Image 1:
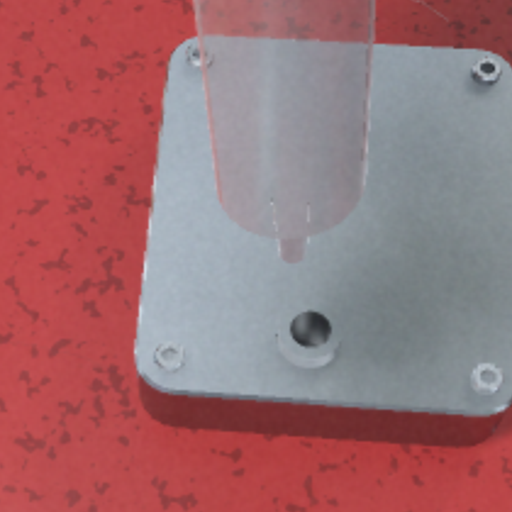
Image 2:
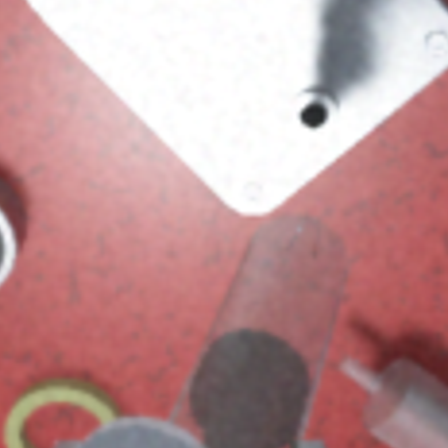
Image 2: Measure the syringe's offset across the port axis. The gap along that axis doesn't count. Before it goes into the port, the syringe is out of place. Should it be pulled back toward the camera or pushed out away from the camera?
Pulled back
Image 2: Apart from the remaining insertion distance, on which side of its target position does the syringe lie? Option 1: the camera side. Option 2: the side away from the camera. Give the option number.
2
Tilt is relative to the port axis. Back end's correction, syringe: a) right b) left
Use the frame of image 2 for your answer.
a
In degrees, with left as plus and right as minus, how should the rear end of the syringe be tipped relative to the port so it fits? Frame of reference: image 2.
-9°
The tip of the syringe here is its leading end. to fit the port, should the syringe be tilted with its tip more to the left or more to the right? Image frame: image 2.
left
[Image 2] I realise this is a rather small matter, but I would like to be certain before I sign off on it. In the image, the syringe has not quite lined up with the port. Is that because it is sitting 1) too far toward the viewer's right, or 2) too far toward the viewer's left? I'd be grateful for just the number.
1
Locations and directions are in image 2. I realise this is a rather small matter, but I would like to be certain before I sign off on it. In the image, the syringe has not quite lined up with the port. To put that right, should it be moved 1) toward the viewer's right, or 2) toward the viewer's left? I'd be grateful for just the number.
2
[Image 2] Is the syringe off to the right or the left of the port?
It's off to the right.
